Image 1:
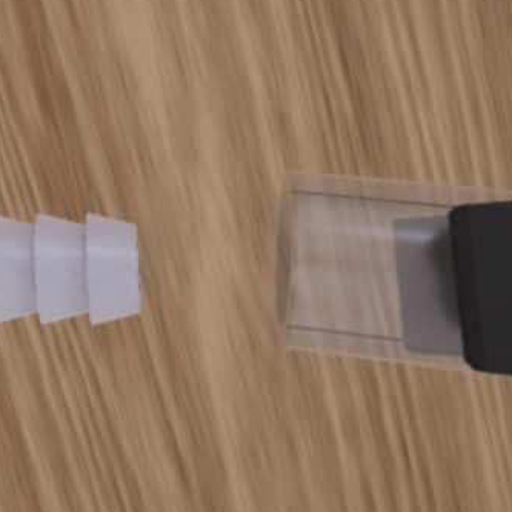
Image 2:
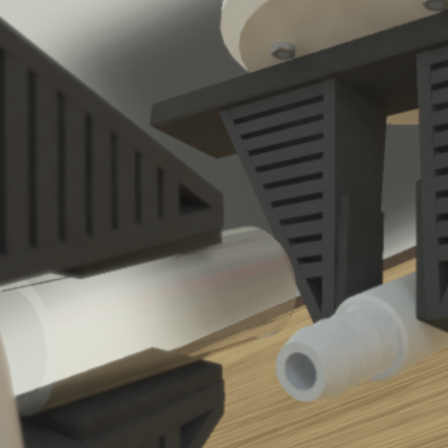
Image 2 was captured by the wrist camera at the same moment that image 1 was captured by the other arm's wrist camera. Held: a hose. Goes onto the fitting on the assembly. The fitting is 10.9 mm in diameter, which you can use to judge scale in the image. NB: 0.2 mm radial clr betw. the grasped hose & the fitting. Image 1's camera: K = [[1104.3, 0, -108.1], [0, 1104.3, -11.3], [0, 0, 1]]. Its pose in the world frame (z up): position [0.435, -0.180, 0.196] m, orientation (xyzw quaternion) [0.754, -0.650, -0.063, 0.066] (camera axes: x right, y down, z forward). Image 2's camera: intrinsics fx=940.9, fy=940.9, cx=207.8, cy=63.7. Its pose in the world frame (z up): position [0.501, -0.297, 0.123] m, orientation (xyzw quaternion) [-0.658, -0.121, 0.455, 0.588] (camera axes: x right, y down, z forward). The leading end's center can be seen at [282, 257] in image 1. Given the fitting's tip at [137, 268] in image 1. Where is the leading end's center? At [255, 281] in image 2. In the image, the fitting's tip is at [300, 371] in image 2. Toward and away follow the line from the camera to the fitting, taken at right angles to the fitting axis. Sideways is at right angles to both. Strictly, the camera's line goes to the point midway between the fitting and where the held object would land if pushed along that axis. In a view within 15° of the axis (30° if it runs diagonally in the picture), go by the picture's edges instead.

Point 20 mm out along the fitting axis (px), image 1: [351, 268]
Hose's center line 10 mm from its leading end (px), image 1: [411, 271]
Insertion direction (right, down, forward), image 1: [-0.97, 0.06, 0.22]
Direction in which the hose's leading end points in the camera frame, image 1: [-0.97, -0.06, 0.24]
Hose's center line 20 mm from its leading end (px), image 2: [141, 310]
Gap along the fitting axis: 12.2 mm
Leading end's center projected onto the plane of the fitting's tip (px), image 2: [304, 265]
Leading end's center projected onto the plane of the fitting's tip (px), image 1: [134, 257]
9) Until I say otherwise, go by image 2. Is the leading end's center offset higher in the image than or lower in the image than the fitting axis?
Higher
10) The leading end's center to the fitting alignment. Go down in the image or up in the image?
Down
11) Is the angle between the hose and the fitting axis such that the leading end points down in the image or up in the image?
Down
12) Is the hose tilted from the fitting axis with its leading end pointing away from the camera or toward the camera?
Toward
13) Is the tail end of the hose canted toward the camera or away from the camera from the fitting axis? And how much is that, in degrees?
5.9° away
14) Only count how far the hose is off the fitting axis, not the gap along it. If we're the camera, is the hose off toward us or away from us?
toward us
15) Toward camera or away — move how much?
7.7 mm away from the camera.
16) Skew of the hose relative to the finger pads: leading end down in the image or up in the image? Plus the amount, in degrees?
0.1° up
